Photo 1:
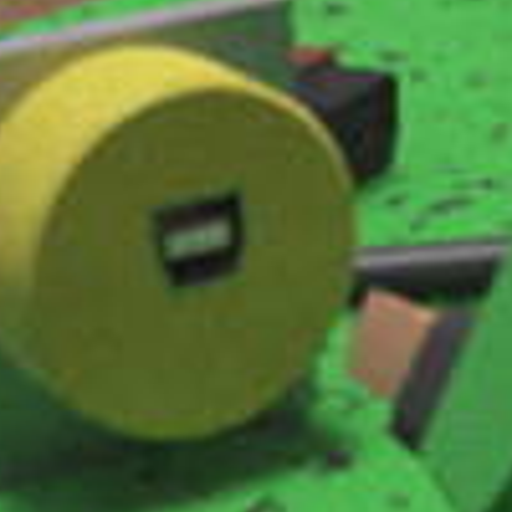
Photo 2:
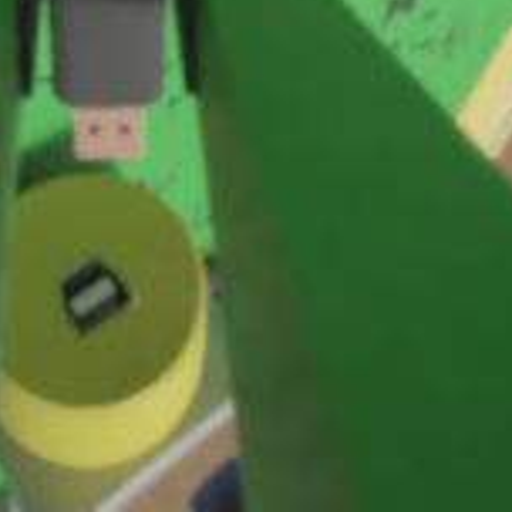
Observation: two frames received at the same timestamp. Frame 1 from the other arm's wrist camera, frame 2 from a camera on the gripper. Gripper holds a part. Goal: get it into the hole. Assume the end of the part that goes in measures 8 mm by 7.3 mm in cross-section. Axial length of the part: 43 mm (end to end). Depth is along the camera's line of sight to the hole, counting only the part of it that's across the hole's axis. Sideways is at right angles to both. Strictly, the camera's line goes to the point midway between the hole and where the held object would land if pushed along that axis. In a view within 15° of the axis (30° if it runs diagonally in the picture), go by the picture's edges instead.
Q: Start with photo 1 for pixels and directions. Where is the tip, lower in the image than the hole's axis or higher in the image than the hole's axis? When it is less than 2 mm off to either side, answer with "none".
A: none
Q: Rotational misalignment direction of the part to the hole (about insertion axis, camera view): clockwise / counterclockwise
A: clockwise
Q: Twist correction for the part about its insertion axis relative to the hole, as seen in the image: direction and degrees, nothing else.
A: counterclockwise 33°
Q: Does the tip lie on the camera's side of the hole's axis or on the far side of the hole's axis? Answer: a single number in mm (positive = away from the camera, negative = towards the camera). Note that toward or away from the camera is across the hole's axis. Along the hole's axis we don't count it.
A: -2.9
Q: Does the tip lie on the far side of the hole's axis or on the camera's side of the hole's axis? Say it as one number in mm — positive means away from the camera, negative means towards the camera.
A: -2.9
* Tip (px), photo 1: (388, 345)
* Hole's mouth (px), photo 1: (201, 242)
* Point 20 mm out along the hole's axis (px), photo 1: (307, 302)
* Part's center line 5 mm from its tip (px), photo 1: (421, 363)
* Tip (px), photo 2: (109, 133)
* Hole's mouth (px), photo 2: (92, 293)
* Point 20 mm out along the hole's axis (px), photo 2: (89, 211)
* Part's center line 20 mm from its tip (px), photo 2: (107, 21)
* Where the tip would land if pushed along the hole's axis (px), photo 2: (112, 297)
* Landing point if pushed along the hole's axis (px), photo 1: (179, 226)
